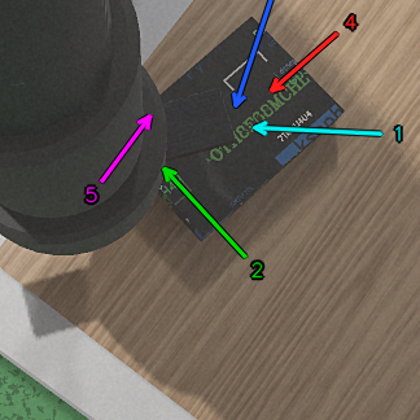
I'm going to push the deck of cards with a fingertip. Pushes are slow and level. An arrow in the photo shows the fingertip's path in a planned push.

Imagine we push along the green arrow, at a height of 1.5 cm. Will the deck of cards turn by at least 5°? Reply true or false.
true
